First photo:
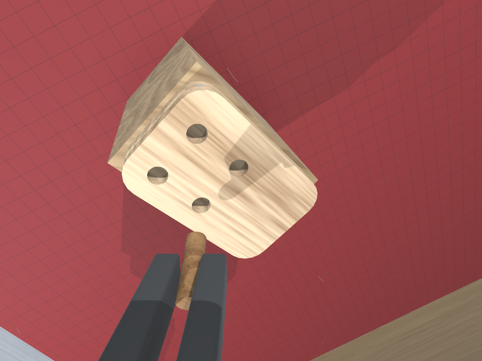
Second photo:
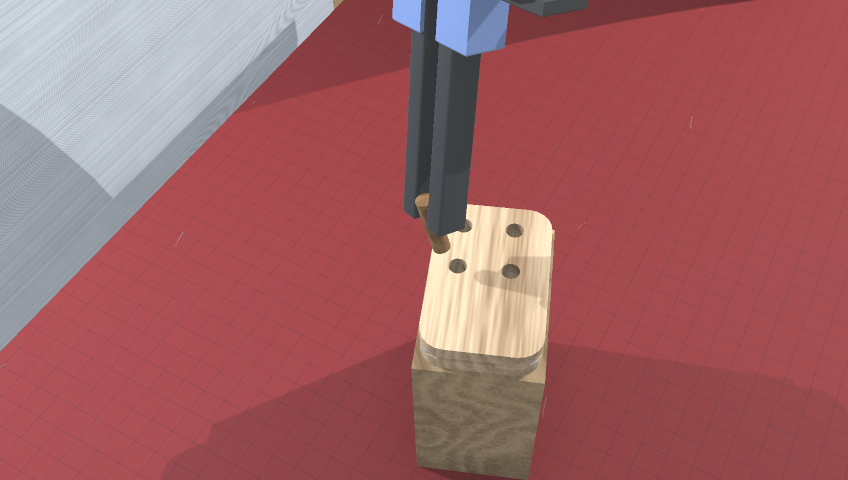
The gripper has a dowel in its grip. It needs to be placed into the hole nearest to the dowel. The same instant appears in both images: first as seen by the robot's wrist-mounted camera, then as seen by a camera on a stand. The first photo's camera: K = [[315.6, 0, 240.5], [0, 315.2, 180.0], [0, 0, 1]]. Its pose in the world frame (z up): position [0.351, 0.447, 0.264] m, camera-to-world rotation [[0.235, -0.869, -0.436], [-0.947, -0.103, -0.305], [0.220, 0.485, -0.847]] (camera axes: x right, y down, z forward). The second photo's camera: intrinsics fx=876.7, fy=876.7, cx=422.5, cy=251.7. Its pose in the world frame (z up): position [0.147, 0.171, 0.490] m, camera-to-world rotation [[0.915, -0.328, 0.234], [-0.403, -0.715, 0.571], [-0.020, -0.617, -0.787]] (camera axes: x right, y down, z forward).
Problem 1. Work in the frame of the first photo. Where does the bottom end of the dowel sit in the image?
(196, 238)

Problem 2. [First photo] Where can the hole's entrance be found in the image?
(201, 205)

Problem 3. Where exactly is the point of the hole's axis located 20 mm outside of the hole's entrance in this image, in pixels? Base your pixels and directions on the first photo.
(206, 229)

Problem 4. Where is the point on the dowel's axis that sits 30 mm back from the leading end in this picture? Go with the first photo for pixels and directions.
(188, 295)

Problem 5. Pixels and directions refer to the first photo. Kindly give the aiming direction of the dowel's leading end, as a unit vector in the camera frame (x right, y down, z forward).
[0.00, -0.61, 0.79]

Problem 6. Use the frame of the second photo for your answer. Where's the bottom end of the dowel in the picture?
(441, 247)

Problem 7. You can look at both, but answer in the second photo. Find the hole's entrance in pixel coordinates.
(457, 265)

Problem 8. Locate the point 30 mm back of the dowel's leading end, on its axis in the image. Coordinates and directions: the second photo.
(426, 204)

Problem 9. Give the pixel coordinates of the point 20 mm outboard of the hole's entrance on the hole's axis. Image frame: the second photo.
(458, 241)

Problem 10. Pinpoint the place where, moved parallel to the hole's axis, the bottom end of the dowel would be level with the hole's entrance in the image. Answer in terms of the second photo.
(441, 267)

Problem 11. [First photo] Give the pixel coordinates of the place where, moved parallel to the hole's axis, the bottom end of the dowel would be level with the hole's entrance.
(193, 217)

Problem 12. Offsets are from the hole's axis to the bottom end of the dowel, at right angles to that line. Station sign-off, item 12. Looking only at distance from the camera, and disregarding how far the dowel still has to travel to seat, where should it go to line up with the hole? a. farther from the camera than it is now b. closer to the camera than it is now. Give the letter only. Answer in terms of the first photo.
b

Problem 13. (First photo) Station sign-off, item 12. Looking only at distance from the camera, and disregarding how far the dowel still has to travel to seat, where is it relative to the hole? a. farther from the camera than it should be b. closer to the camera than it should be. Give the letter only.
a

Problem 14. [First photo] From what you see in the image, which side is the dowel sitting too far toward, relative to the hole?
The left

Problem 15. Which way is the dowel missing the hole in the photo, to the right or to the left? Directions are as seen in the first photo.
It's missing it to the left.

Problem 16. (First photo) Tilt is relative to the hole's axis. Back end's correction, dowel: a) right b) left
a

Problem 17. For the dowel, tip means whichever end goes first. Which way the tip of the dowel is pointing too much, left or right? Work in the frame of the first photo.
It points too much to the right.

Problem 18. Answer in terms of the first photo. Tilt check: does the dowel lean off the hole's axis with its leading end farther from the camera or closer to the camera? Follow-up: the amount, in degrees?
closer, 7°

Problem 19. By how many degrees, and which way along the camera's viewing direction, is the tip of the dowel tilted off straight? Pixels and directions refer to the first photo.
7° toward the camera
